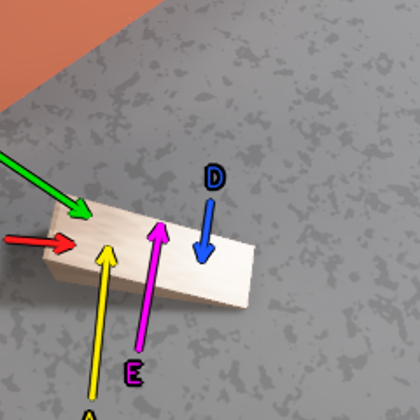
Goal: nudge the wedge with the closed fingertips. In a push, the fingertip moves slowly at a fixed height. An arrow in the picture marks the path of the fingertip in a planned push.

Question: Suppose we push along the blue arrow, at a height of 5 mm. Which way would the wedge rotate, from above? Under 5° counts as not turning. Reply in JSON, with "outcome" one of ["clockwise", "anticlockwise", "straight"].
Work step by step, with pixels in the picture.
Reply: The push goes from (210, 201) to (201, 260).
In the picture, it goes mostly down.
The center of mass is at (129, 253).
The push's line passes right of the center of mass.
Pushing down, right of the center of mass, turns it clockwise.
Answer: {"outcome": "clockwise"}
